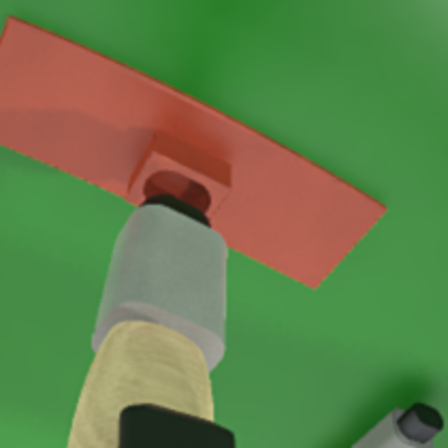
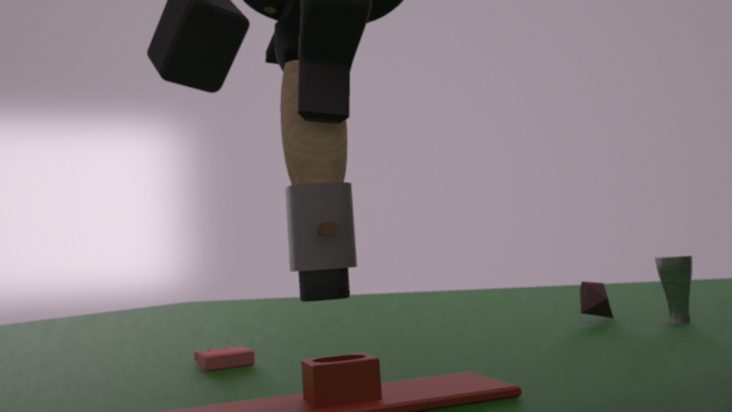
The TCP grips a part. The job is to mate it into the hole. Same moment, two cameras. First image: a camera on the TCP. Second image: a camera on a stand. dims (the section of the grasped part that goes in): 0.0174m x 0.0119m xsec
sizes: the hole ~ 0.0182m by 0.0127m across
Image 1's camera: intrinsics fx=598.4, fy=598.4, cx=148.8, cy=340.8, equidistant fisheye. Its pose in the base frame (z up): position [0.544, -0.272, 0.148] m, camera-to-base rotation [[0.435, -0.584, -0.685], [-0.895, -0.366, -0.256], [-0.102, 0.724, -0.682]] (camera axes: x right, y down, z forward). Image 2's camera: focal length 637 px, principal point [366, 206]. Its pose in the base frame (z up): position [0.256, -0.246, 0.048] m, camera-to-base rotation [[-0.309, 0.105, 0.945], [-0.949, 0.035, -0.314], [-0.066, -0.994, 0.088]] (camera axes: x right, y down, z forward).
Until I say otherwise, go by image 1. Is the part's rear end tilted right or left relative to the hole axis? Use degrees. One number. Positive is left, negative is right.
0
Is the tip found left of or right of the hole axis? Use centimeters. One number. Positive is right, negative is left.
0.00
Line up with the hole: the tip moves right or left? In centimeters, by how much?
0.00 cm
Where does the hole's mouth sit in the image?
[177, 195]
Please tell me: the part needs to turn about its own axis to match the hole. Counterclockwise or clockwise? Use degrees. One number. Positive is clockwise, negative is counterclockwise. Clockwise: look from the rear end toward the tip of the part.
-1
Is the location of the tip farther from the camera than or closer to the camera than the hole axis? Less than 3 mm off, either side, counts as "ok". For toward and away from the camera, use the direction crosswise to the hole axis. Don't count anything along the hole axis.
Closer
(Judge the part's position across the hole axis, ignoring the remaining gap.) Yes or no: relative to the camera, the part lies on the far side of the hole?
No
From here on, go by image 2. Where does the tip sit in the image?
[325, 299]
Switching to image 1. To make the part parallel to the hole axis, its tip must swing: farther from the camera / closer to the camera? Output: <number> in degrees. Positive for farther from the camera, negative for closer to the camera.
0
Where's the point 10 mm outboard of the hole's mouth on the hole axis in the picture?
[174, 217]
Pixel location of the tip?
[174, 220]
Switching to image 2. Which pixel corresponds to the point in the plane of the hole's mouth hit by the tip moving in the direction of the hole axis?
[328, 357]
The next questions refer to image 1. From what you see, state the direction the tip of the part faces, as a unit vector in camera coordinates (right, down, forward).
[0.11, -0.72, 0.68]
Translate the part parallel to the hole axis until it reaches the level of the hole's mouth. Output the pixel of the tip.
[179, 176]
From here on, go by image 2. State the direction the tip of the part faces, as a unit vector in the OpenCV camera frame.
[0.07, 0.99, -0.09]
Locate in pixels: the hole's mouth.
[339, 358]
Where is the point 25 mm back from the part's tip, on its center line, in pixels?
[320, 227]
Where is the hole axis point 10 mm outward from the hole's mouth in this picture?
[337, 328]
